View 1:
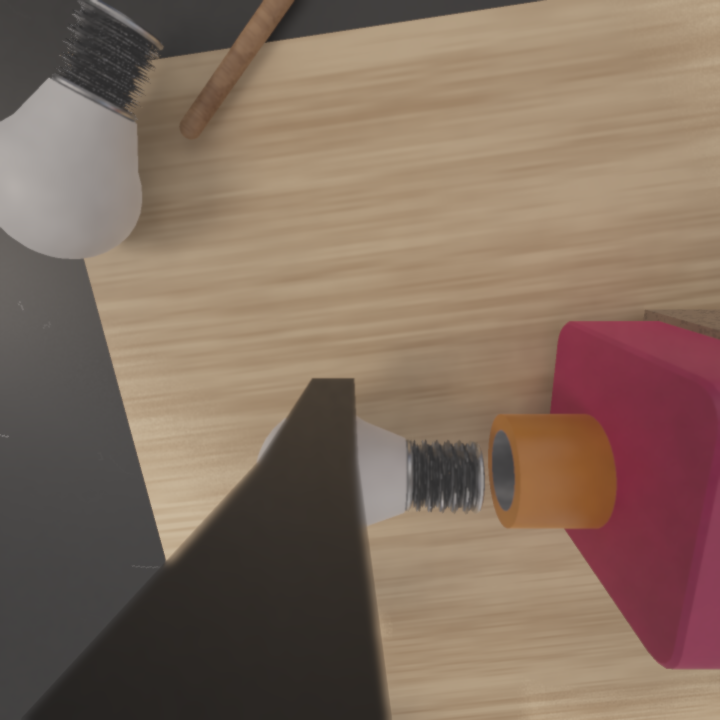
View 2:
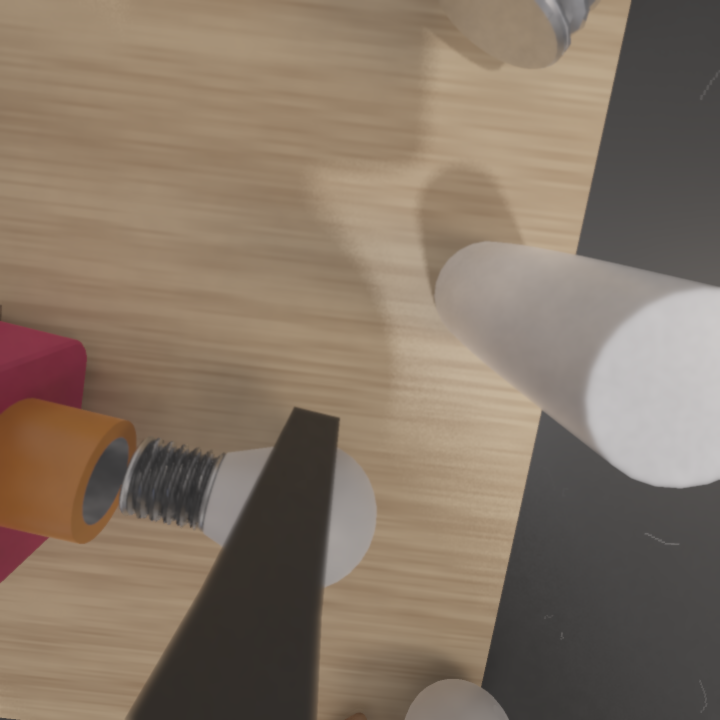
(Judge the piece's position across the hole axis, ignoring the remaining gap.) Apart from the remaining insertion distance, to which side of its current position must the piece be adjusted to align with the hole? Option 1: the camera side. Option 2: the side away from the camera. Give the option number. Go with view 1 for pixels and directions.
1

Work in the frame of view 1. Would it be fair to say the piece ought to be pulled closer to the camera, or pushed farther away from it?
pulled

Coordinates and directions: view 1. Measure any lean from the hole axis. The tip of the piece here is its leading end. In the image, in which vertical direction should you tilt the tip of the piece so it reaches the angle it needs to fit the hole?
Up

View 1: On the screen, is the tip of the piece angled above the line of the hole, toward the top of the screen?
No

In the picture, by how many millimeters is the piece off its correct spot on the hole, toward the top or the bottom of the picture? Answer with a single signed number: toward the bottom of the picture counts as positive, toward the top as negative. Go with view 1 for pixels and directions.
+1.6 mm

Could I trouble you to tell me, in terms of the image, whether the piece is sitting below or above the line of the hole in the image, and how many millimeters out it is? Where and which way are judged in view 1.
Below, 1.6 mm

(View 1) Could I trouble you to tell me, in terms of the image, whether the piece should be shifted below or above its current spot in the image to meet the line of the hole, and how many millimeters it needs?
Above, 1.6 mm
